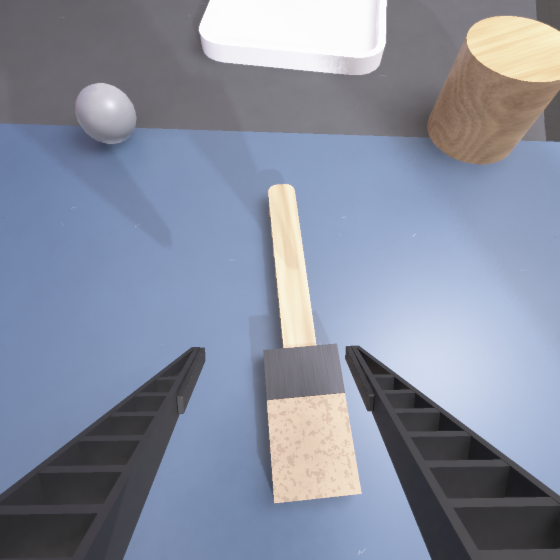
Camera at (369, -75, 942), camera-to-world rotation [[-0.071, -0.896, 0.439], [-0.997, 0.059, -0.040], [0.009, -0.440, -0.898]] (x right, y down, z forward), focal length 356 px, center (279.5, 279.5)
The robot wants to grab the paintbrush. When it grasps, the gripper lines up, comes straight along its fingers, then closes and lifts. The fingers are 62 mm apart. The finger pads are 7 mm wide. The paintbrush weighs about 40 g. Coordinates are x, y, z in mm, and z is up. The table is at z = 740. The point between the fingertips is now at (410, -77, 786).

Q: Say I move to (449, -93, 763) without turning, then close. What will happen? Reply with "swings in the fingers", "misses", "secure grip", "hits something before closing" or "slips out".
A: misses

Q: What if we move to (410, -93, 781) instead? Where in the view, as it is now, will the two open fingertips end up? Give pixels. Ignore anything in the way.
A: (243, 353) and (378, 352)

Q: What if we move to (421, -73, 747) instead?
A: (211, 351) and (323, 350)
